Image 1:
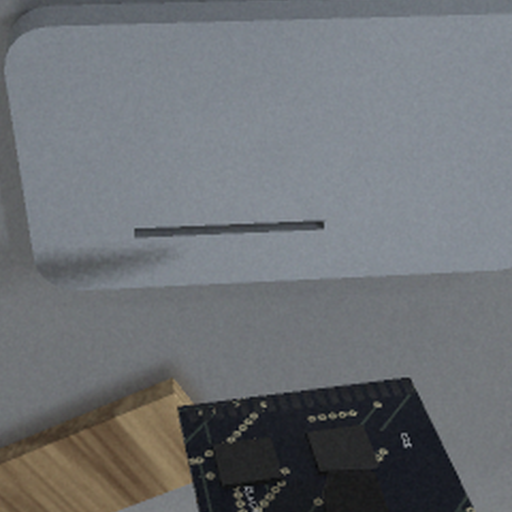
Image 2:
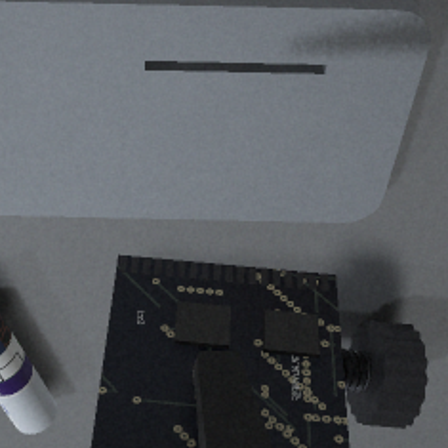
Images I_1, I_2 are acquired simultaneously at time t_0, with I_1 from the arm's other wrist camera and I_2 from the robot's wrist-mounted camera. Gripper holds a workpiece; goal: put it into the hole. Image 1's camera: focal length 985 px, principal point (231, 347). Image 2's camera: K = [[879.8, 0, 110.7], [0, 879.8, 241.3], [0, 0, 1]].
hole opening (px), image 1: (230, 229)
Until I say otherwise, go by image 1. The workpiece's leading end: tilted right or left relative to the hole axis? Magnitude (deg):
left, 6 degrees
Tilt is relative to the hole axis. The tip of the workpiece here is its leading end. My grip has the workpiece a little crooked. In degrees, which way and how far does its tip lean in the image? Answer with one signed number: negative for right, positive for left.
6°
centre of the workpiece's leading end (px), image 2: (225, 266)
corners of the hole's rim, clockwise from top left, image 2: (145, 60), (326, 64), (324, 74), (144, 70)
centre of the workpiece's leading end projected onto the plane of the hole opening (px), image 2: (206, 93)
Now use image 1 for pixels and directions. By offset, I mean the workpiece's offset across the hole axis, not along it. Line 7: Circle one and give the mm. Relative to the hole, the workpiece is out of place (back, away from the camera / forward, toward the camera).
Forward, toward the camera, 5.8 mm
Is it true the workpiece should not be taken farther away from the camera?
No
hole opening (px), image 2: (235, 67)
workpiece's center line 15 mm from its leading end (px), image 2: (223, 337)
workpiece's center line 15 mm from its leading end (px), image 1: (319, 464)
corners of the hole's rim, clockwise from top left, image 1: (133, 228), (324, 220), (324, 229), (134, 237)
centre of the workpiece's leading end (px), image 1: (295, 394)
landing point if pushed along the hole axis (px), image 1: (258, 199)
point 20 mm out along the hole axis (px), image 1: (240, 295)
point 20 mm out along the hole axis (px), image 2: (244, 125)
